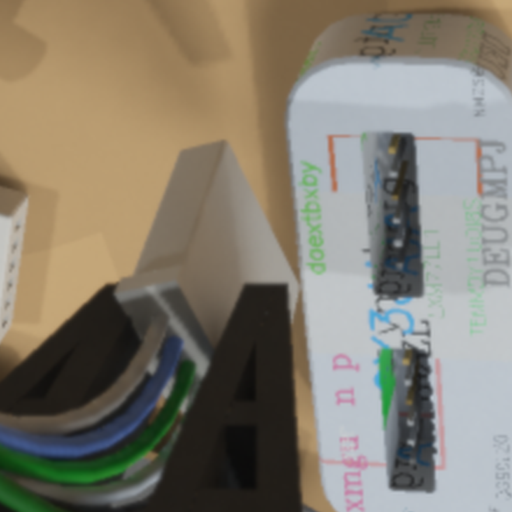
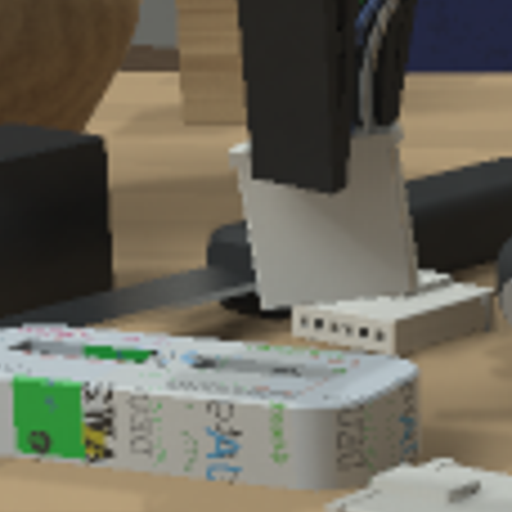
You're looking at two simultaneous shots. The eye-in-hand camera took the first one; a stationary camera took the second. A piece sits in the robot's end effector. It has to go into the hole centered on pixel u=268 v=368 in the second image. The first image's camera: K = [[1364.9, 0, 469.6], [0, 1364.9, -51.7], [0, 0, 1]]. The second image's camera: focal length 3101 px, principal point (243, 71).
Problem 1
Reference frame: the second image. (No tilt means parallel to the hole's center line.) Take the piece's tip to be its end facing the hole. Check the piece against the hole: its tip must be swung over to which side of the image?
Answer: Left

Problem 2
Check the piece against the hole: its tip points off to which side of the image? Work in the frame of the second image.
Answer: Right

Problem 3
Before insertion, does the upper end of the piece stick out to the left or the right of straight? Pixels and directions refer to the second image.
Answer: left

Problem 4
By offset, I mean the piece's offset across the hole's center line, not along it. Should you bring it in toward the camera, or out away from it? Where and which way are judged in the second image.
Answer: In toward the camera

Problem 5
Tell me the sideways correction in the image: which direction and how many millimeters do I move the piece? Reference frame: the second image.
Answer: Left, 10.0 mm

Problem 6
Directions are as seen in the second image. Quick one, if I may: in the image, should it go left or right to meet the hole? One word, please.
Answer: left

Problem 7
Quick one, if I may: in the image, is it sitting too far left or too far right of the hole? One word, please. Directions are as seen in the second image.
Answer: right
